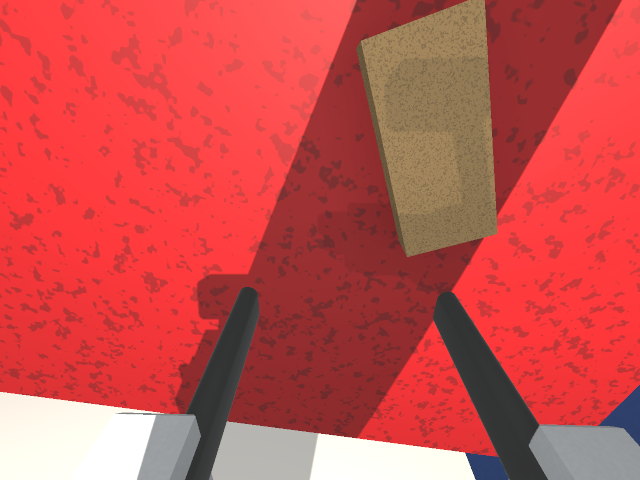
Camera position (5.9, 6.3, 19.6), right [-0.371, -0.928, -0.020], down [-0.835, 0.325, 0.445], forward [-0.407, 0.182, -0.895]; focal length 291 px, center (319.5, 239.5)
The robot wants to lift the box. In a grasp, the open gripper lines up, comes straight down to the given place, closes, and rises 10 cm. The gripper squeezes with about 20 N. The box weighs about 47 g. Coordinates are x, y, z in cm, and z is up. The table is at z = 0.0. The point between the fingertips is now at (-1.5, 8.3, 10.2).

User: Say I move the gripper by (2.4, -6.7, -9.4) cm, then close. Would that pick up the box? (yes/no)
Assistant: yes

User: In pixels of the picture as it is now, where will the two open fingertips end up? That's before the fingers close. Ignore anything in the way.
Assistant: (368, 146) and (482, 148)

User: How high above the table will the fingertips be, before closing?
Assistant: 0.8 cm

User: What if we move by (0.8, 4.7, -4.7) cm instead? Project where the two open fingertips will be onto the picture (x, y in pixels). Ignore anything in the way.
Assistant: (196, 262) and (321, 265)

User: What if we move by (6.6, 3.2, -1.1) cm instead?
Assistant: (108, 173) and (300, 177)

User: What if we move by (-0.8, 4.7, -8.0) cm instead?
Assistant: (227, 256) and (330, 259)

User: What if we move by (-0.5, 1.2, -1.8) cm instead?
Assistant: (248, 294) and (397, 298)
